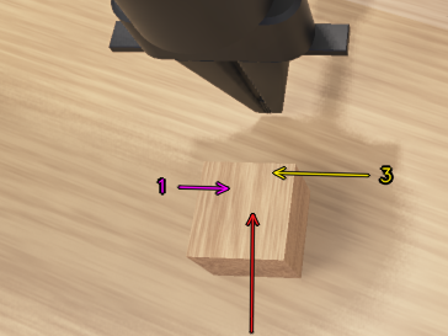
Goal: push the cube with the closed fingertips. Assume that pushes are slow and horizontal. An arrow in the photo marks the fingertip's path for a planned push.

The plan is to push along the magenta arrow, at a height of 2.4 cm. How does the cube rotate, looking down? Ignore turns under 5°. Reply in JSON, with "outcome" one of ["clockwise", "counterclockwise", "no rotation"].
{"outcome": "clockwise"}

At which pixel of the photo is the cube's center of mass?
(253, 221)

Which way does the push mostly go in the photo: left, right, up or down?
right

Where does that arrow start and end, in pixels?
From (179, 187) to (227, 188)
